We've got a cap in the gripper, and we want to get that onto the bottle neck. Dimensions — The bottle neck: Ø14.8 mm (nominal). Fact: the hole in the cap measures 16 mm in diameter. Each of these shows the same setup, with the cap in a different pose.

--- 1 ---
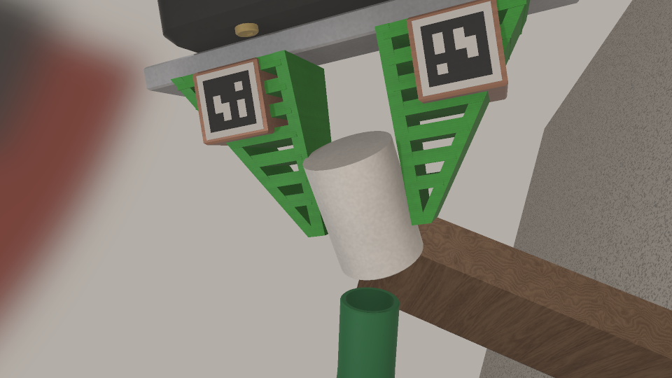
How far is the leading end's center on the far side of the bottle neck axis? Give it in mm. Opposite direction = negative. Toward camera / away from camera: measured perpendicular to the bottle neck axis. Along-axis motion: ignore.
-1.7

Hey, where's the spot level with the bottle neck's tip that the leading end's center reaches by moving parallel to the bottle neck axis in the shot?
[378, 303]

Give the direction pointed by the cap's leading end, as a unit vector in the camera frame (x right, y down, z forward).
[0.31, 0.88, 0.36]

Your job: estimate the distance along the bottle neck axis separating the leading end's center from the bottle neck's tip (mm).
12.6

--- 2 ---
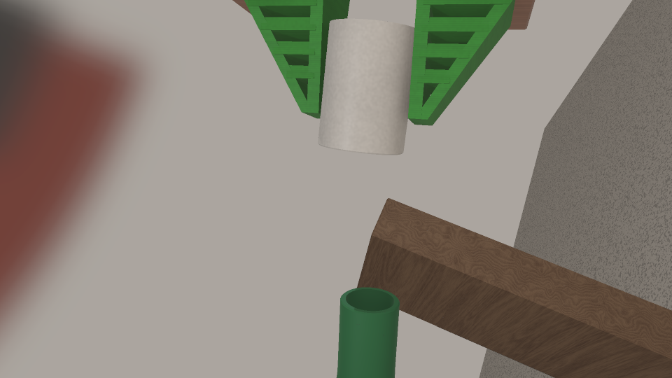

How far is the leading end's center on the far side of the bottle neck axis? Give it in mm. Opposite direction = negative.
2.7

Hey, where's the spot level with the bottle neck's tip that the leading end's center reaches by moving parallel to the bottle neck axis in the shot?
[353, 293]

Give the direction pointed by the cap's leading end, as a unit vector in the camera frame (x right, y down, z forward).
[-0.10, 0.98, 0.19]

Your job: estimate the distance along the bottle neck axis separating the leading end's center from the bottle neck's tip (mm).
37.3

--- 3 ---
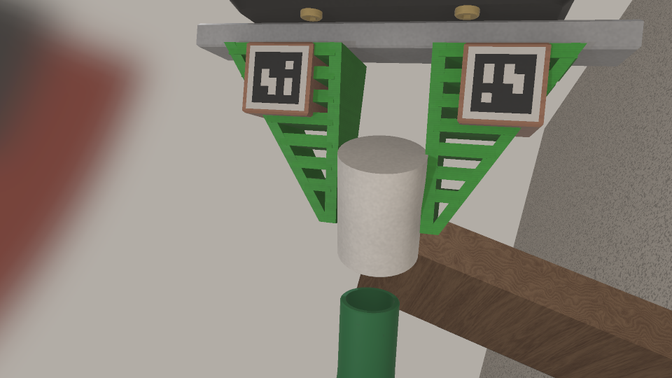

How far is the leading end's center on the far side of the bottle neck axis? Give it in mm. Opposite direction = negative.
5.4

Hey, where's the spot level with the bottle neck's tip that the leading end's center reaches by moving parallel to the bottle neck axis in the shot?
[375, 290]

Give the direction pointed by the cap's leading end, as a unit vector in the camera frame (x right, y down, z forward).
[0.00, 0.87, 0.49]

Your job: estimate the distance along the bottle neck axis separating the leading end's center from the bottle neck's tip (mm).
10.6

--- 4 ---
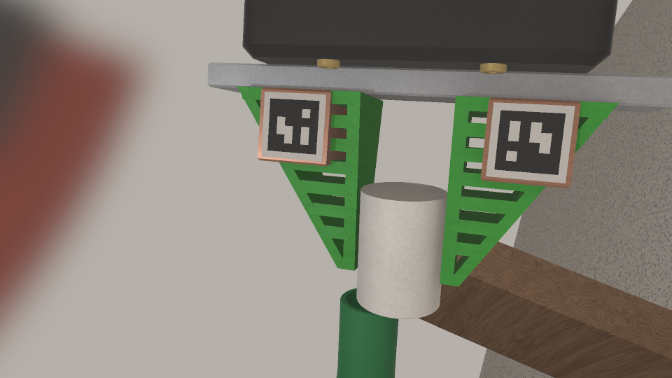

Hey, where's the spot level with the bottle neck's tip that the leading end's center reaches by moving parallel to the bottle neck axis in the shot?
[397, 301]

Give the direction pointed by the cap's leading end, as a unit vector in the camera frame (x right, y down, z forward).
[-0.02, 0.98, 0.22]

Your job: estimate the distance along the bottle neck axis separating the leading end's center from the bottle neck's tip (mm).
0.4

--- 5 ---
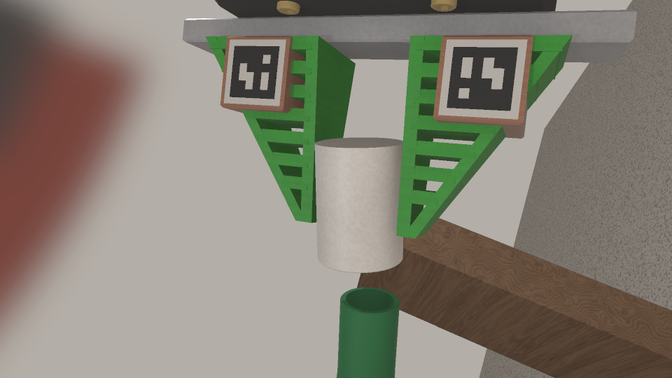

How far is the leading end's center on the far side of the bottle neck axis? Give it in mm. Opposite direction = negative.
-1.9

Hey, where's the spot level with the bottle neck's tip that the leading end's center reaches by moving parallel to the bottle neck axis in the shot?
[357, 302]

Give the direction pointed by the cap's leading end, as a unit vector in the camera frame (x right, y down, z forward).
[0.02, 0.98, 0.21]

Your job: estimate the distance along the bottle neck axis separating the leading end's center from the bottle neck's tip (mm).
11.7

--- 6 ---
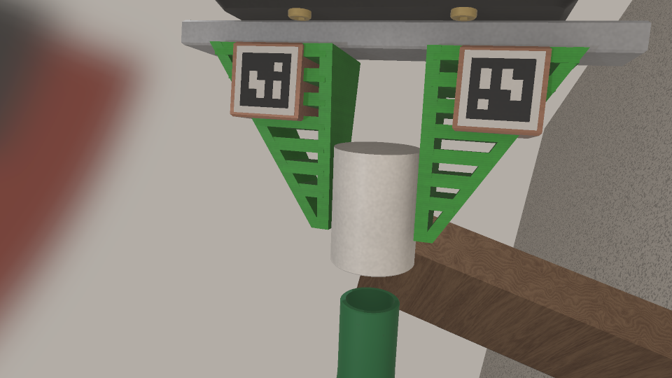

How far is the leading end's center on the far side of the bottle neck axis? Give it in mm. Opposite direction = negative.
0.0

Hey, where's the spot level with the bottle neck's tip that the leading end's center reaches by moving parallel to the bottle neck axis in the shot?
[369, 299]

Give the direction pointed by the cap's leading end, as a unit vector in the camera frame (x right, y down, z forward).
[-0.03, 0.97, 0.23]

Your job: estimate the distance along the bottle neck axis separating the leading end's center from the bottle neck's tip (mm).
10.3

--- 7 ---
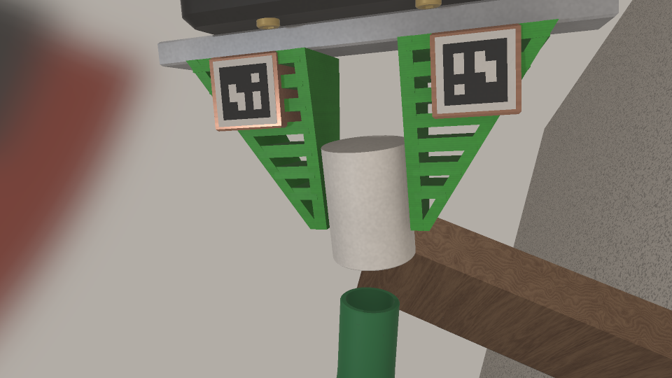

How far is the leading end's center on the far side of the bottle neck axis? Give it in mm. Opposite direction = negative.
2.1

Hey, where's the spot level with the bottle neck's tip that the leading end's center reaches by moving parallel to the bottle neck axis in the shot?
[371, 295]

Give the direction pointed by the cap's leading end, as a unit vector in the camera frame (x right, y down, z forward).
[0.10, 0.96, 0.26]

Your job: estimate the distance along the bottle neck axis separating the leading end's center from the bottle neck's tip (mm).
11.4

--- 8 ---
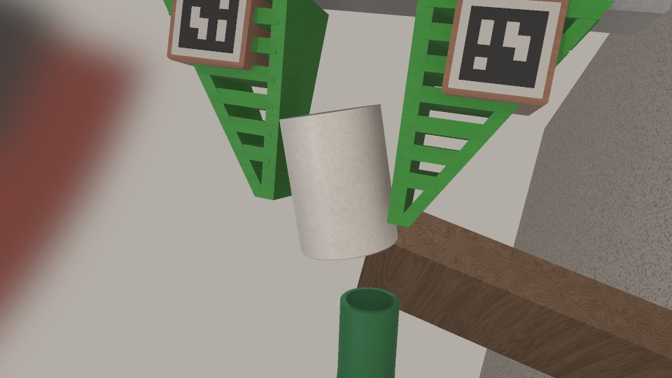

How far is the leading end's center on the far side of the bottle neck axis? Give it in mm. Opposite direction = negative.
-15.2

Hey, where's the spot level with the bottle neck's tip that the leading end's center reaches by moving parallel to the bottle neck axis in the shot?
[345, 329]

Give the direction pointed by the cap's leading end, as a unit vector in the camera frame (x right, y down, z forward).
[0.15, 0.97, 0.17]

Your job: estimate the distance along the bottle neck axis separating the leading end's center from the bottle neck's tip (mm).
19.7
